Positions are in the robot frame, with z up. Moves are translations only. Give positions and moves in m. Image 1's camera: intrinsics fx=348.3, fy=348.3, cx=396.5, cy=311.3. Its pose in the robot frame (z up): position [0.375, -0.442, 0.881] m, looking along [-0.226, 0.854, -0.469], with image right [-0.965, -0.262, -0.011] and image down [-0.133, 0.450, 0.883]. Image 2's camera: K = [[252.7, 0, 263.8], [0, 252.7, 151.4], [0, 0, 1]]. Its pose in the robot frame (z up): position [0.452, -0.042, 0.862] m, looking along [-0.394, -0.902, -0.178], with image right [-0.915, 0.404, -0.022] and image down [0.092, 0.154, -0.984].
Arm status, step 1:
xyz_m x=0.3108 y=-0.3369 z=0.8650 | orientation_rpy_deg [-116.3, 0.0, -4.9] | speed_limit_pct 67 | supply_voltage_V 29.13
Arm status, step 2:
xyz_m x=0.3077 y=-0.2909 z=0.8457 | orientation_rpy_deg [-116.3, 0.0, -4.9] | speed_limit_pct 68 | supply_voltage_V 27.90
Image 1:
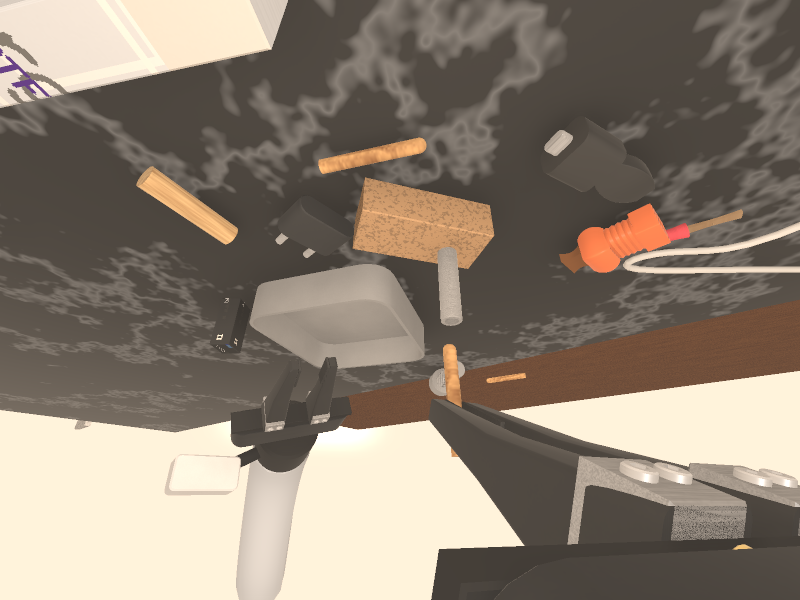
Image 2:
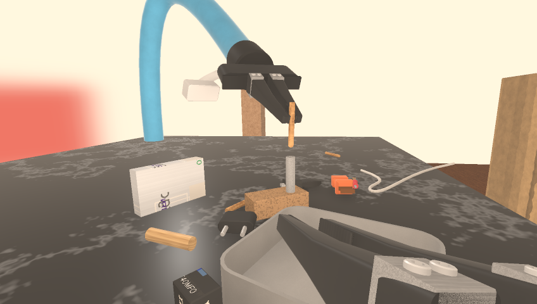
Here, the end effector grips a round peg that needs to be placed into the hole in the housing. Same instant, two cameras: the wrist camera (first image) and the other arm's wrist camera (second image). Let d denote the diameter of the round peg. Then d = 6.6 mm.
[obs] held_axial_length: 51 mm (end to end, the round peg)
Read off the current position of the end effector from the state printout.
x=0.3077 y=-0.2909 z=0.8457
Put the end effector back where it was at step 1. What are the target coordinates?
x=0.3108 y=-0.3369 z=0.8650
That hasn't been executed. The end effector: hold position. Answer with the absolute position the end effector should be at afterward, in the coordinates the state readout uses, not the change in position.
x=0.3077 y=-0.2909 z=0.8457
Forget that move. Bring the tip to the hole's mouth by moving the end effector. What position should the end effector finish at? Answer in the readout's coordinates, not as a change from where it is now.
x=0.3066 y=-0.2937 z=0.8342
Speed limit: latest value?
68%
